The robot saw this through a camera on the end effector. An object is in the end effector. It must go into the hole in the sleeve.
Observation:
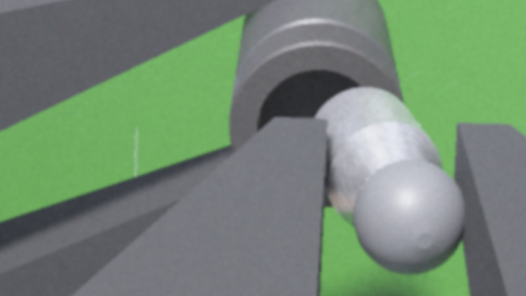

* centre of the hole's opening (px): (318, 127)
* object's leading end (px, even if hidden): (360, 138)
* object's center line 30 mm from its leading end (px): (423, 237)
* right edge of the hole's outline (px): (378, 122)
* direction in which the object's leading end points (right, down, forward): [-0.23, -0.23, 0.94]
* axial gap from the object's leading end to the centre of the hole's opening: 3.7 mm
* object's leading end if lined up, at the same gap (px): (318, 138)
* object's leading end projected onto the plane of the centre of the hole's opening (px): (359, 127)
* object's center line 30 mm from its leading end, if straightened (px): (373, 243)

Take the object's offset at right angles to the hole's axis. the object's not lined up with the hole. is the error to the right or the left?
to the right

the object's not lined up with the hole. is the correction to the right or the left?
to the left

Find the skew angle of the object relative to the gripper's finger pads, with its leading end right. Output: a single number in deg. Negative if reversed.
-12

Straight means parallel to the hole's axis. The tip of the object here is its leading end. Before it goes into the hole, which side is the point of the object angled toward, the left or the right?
It's angled toward the left.

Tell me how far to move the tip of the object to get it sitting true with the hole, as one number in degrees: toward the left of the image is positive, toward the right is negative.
-10°

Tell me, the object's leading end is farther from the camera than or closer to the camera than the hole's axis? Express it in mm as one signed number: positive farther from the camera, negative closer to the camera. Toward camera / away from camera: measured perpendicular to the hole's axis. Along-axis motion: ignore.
0.5

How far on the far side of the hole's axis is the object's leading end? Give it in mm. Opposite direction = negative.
0.5
